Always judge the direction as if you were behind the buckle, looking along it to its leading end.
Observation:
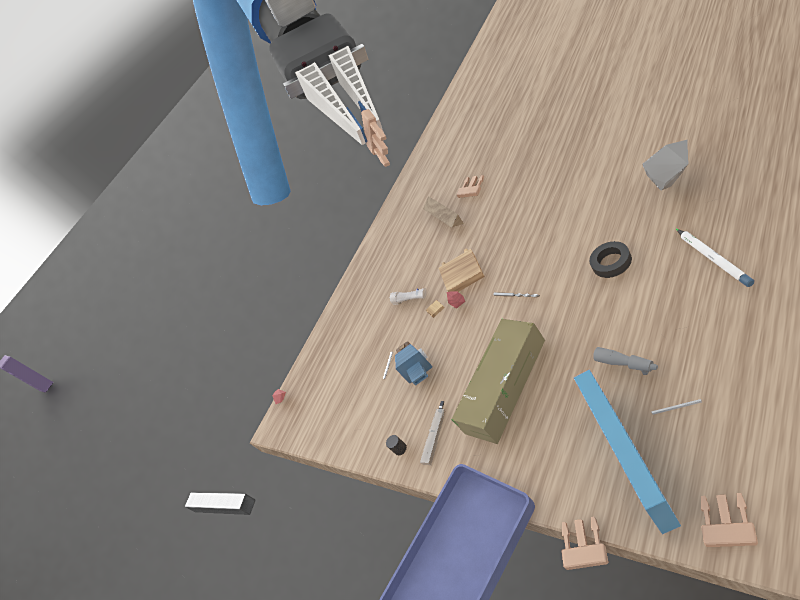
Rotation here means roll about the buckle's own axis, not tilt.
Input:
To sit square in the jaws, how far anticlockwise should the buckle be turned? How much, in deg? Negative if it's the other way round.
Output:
-9.8
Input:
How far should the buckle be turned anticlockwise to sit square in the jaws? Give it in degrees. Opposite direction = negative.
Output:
-9.8
